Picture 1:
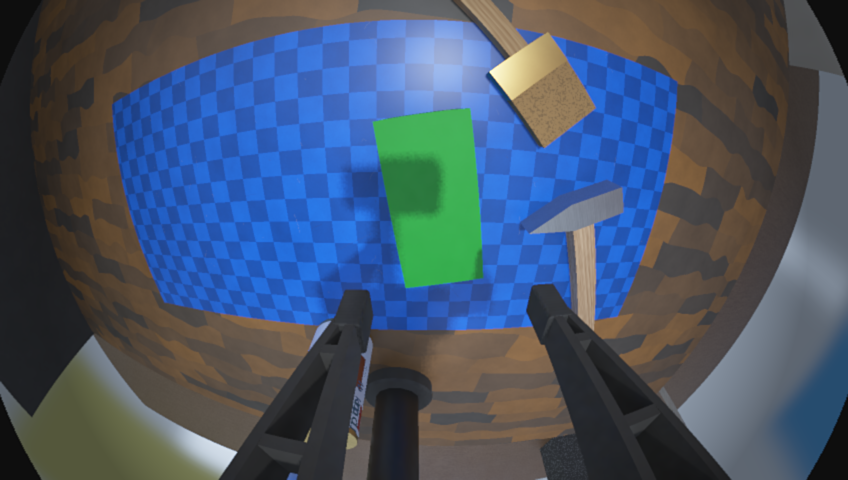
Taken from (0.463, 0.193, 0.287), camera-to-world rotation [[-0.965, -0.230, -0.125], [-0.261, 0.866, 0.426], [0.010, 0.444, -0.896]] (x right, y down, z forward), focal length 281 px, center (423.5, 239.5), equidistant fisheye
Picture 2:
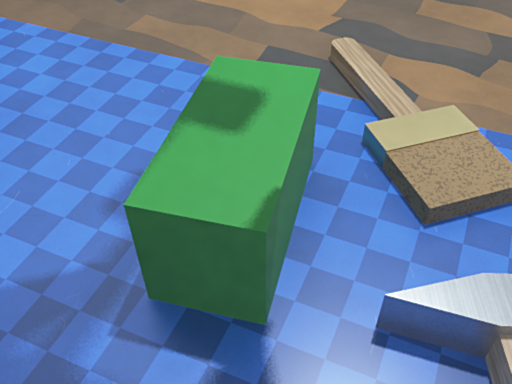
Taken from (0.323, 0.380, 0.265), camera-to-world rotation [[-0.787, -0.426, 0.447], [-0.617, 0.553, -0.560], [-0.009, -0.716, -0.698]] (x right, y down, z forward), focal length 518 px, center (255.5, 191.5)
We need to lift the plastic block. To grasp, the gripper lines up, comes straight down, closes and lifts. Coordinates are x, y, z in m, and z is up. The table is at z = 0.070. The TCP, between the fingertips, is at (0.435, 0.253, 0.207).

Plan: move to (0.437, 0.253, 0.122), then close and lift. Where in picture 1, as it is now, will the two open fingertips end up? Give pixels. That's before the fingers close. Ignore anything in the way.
(389, 217) and (482, 216)

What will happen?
It's held firmly, and lifts cleanly.
